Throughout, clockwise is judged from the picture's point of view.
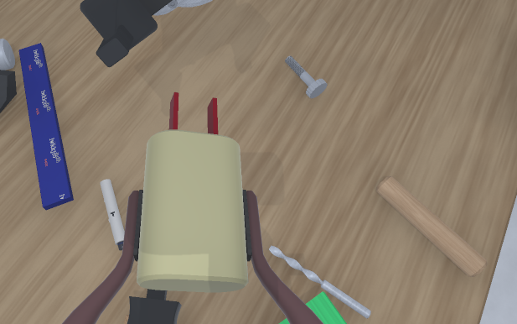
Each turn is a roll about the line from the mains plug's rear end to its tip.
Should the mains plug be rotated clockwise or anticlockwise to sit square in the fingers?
anticlockwise
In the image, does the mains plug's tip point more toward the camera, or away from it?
away
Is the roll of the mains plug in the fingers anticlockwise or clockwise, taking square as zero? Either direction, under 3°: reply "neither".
clockwise
